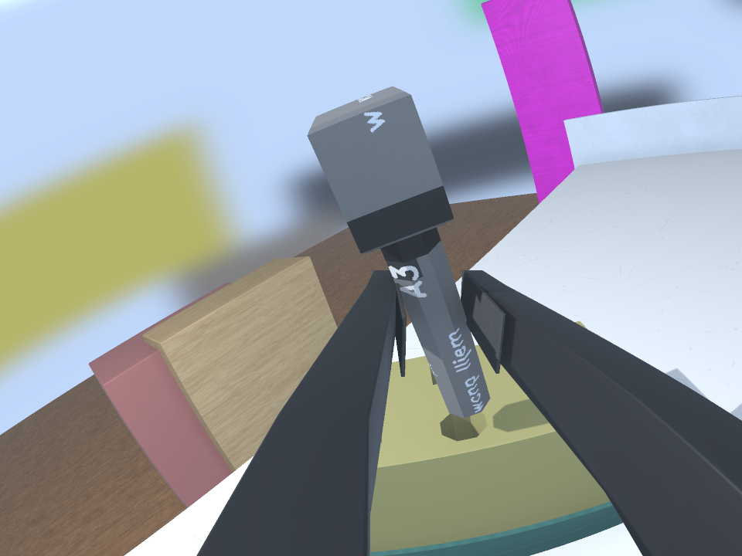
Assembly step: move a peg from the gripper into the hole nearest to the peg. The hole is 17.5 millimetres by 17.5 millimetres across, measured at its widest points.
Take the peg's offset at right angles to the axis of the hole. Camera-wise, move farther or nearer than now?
Farther

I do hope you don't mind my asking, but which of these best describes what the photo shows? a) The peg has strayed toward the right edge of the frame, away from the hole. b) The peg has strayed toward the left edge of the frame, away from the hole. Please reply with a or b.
a

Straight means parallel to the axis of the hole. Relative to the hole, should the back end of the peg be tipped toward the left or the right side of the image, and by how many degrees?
Toward the right side, 7 degrees

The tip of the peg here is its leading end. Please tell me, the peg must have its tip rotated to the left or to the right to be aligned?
To the left.

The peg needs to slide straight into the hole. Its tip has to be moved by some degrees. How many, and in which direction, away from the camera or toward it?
12 degrees, toward the camera.

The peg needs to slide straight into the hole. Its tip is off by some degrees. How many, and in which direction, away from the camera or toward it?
12 degrees, away from the camera.
